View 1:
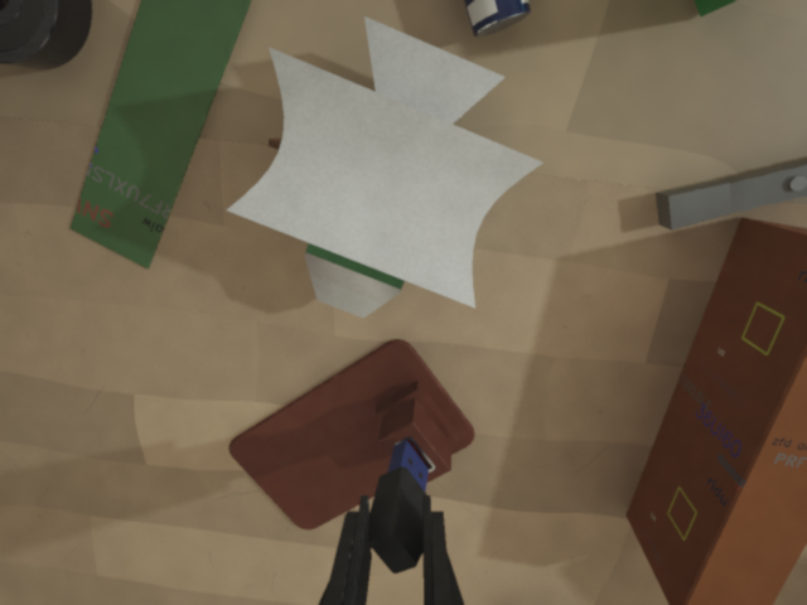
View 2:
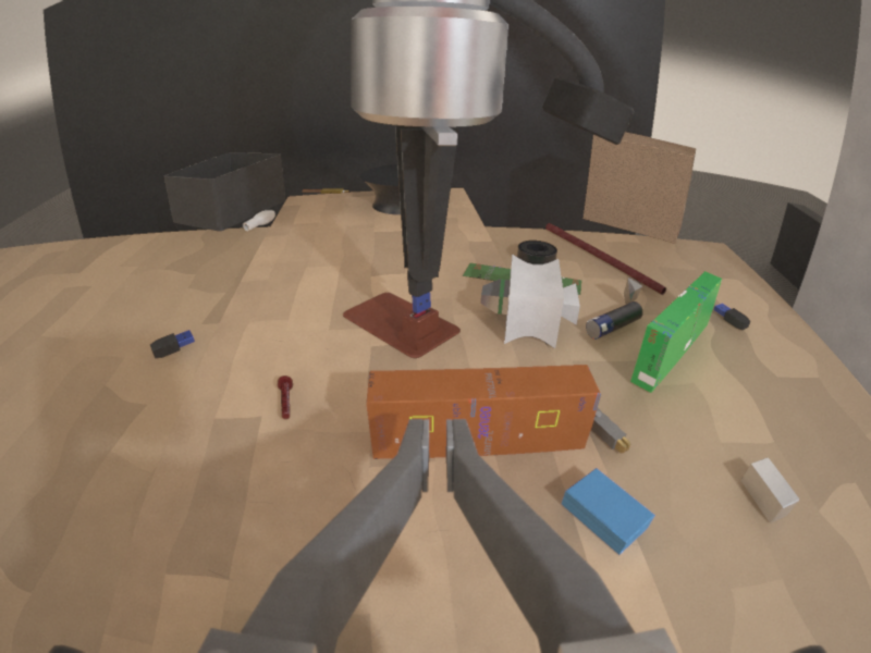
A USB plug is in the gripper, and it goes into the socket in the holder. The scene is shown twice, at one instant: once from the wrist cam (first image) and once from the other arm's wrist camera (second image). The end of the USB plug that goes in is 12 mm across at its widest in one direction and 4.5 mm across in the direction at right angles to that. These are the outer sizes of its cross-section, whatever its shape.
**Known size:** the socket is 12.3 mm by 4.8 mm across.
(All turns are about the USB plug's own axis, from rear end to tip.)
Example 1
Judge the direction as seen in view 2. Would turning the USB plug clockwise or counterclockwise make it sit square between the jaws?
clockwise

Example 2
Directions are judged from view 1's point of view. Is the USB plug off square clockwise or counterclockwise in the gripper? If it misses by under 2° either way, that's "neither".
counterclockwise

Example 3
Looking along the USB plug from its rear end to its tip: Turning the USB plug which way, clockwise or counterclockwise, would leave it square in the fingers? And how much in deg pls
32° clockwise

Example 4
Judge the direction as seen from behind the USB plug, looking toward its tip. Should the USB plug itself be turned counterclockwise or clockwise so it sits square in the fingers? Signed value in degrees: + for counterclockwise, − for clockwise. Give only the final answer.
-32
